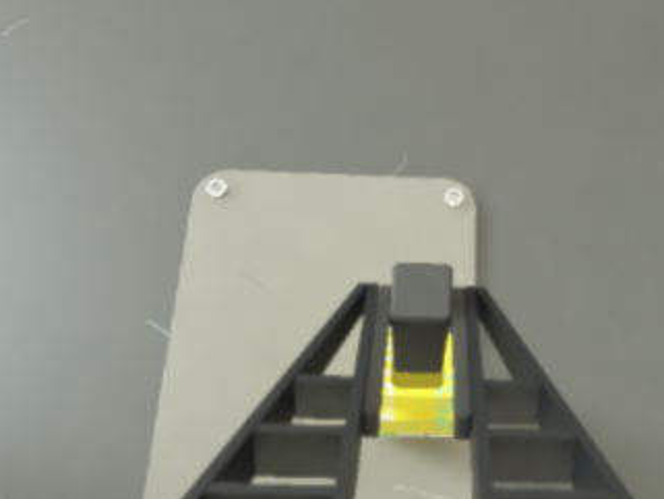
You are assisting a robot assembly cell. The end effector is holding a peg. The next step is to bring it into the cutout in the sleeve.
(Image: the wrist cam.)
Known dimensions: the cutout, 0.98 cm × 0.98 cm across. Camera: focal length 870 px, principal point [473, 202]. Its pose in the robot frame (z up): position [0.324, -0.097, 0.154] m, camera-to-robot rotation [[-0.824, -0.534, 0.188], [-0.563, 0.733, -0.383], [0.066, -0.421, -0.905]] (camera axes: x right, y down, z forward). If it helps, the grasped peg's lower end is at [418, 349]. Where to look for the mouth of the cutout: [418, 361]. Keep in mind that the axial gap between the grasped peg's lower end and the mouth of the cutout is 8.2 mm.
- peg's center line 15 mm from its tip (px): [420, 321]
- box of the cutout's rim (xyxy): [389, 333, 446, 389]
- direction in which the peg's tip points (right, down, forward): [-0.07, 0.43, 0.90]
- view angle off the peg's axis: 16°
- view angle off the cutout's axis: 15°
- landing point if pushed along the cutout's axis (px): [418, 361]

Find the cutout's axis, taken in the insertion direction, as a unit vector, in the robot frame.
[0.00, 0.00, -1.00]

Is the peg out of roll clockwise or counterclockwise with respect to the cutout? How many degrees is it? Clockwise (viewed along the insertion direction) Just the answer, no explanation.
0°

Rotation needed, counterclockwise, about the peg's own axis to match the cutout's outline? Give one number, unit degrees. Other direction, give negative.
0

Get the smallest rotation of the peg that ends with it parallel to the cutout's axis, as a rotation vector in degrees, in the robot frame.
[-1, 0, 0]

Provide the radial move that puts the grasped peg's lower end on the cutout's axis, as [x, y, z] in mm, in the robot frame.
[0.0, 0.0, 0.0]
